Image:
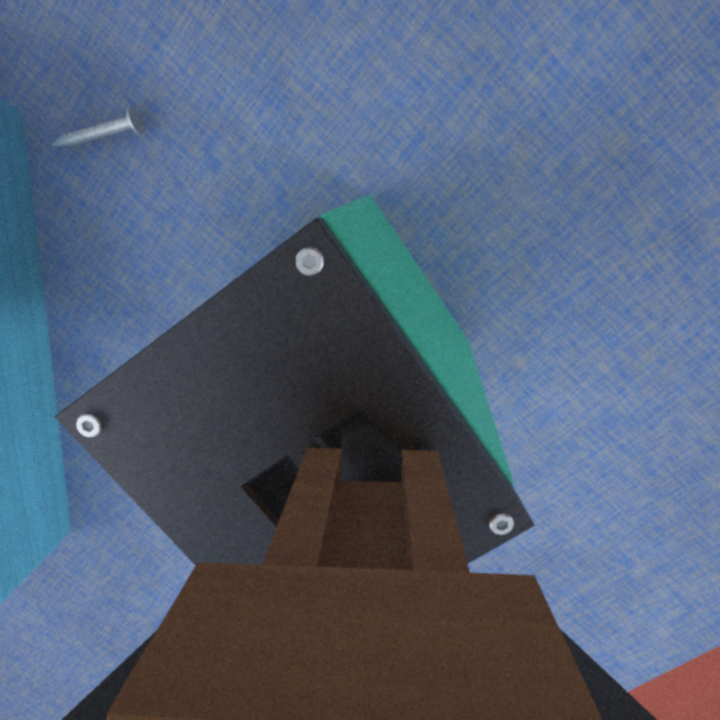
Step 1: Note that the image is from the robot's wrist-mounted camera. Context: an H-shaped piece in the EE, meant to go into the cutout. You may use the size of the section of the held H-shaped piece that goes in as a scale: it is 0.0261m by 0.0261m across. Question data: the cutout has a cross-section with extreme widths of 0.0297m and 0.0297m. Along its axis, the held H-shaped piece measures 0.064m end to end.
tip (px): (371, 507)
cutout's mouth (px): (345, 502)
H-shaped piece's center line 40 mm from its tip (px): (363, 670)
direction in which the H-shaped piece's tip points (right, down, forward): [0.06, -0.21, 0.98]
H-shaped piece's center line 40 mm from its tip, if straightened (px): (379, 688)
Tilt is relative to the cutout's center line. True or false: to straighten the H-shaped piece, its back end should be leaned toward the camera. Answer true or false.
false
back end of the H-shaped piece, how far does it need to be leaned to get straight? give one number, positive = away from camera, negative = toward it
+4°
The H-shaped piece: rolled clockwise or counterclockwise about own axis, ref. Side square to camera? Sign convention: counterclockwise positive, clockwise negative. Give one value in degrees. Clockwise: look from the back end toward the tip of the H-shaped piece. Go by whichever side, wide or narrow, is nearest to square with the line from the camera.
+2
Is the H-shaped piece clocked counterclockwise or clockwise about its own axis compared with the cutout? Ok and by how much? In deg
clockwise, 35°
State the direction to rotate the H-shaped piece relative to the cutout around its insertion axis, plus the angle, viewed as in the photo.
counterclockwise, 35°
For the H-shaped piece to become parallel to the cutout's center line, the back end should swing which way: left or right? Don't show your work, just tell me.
right
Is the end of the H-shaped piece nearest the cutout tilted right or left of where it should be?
right
